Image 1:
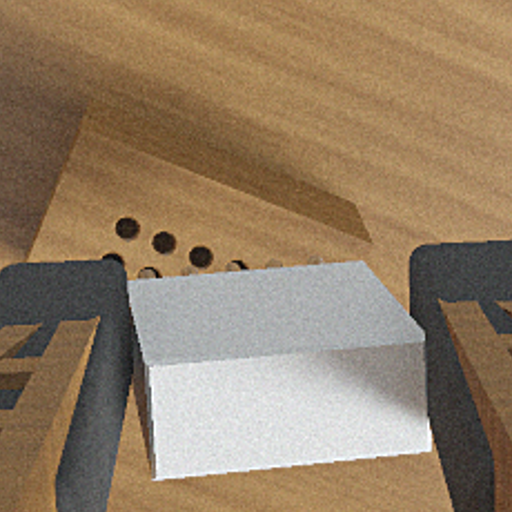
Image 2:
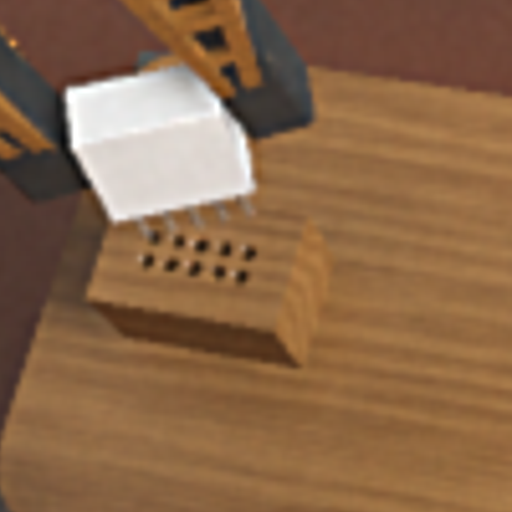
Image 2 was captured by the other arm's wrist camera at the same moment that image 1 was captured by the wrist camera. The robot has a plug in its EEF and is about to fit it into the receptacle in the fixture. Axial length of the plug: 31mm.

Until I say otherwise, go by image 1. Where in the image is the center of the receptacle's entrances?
(192, 274)

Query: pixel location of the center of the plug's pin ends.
(232, 290)

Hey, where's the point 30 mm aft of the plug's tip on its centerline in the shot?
(289, 404)

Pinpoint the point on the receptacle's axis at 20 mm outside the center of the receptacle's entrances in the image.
(195, 346)

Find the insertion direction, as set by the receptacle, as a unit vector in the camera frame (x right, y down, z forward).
[-0.08, -0.23, 0.97]

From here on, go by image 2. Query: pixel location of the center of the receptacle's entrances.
(196, 256)

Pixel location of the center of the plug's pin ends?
(195, 212)

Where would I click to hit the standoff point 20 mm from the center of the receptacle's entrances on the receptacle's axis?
(150, 199)

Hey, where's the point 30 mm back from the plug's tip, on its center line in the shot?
(143, 104)

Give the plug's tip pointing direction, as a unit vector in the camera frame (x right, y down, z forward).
[0.06, 0.43, 0.90]

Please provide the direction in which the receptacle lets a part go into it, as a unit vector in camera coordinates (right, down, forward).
[0.14, 0.38, 0.92]

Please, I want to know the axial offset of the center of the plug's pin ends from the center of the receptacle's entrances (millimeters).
10 mm

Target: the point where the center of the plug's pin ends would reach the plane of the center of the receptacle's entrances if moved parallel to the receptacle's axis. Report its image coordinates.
(218, 241)

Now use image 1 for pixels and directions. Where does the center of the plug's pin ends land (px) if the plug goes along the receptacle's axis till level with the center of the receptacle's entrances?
(228, 257)

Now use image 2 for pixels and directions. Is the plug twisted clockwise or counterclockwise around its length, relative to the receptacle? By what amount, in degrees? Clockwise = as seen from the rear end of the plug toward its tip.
counterclockwise, 26°

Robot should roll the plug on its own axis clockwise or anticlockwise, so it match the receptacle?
clockwise

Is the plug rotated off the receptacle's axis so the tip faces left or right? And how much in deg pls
left, 5°

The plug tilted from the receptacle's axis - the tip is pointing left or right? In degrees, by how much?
left, 5°

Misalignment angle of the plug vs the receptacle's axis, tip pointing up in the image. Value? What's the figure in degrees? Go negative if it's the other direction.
-3

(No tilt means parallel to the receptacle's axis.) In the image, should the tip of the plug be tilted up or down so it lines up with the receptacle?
up

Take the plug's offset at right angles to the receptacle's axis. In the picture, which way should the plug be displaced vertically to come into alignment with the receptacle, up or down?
Down

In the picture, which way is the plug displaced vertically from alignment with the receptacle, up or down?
Up

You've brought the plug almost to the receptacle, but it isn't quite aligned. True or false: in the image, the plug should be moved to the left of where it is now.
True

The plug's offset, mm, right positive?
3 mm
